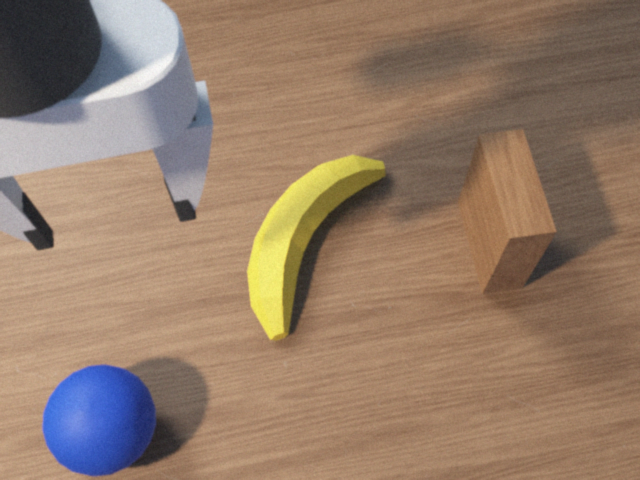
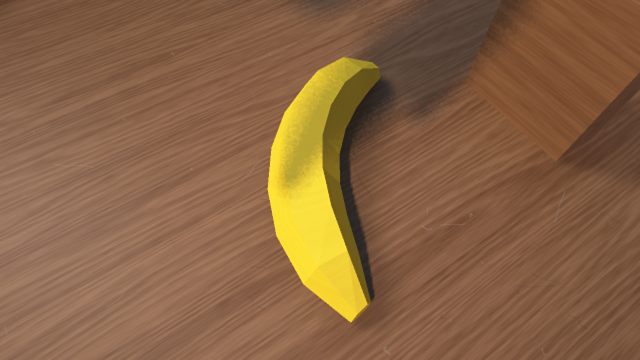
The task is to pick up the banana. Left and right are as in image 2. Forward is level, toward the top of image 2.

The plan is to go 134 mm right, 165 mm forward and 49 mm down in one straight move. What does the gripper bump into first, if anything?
Nothing
